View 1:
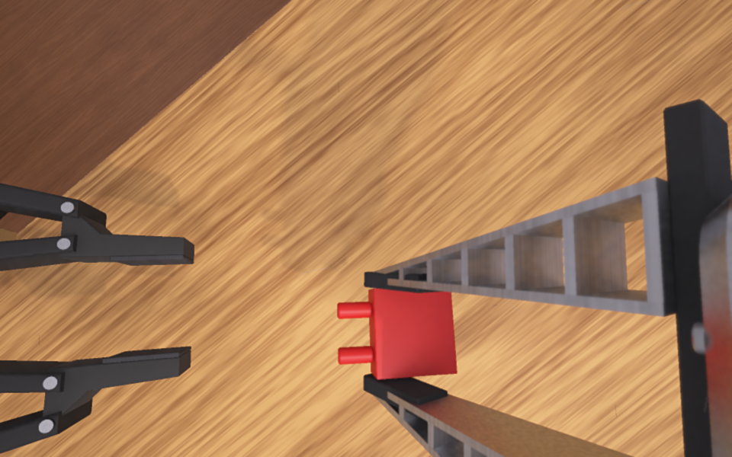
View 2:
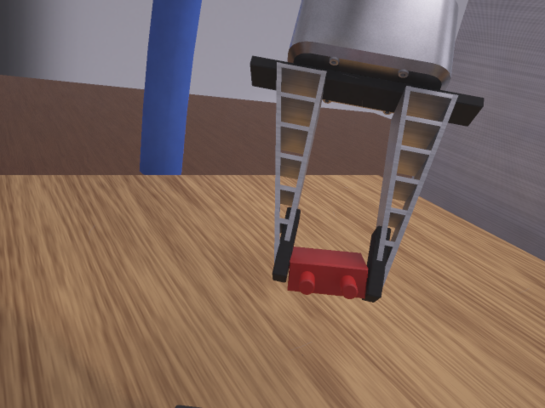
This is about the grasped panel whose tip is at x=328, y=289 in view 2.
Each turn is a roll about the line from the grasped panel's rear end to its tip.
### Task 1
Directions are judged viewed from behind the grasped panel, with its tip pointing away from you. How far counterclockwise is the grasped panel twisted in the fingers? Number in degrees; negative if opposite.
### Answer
-7
